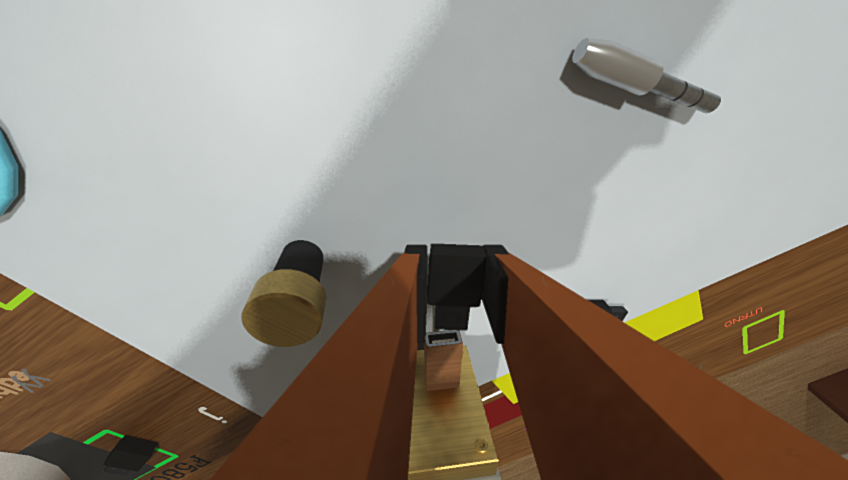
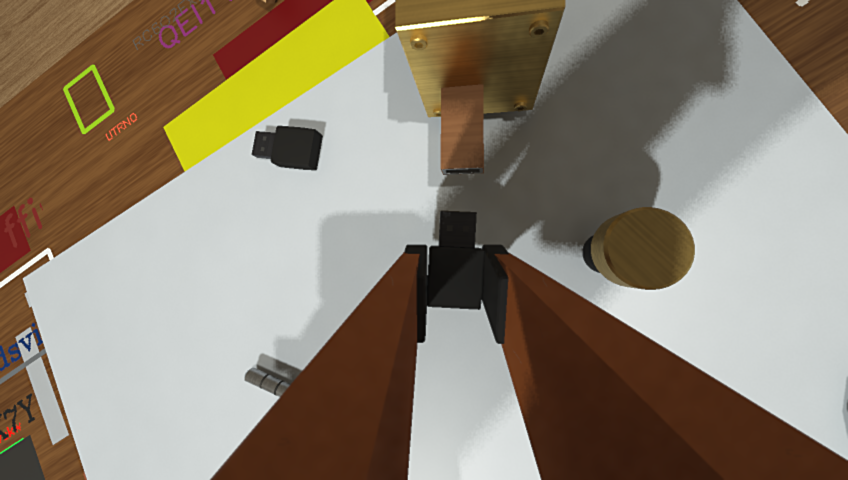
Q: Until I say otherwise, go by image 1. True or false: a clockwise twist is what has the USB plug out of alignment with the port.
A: True
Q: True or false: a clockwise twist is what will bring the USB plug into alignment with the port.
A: False
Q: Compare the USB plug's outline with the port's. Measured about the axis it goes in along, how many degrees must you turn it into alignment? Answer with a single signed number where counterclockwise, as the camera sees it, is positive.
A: +8.4 degrees
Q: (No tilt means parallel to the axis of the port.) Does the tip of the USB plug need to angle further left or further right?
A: Further right
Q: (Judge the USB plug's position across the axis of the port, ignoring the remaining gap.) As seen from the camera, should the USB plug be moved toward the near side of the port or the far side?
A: far
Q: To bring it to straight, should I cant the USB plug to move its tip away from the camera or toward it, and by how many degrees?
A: Tip away from the camera, 6.9°
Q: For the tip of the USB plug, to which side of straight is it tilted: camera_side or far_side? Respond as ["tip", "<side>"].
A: ["tip", "camera_side"]
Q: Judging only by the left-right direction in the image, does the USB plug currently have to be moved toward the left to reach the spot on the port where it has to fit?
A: Yes
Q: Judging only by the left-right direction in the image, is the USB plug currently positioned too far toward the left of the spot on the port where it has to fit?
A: No
